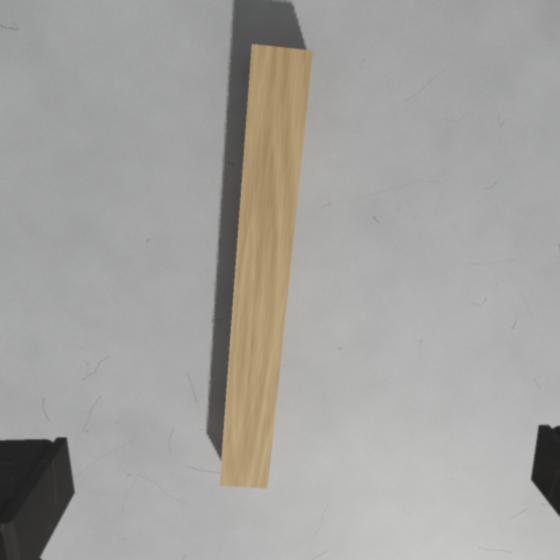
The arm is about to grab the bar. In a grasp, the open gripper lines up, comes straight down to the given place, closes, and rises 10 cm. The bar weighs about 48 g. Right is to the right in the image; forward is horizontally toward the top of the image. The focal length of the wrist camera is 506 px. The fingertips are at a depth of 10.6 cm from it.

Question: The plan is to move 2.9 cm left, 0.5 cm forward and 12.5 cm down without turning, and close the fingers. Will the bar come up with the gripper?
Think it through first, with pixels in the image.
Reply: Open fingertips: (109, 279) and (328, 275)
Their height above the table: 1.0 cm
Way in: clear.
The fingers overlap it by 0.7 cm from their tips.
Width at the pads: 2.3 cm
Once gripped, the pads press on it head-on.
Weight: about 48 g
Center of mass: (260, 288), 0.6 cm horizontally from the middle of where it's gripped
The pads can hold that.
Answer: Yes.
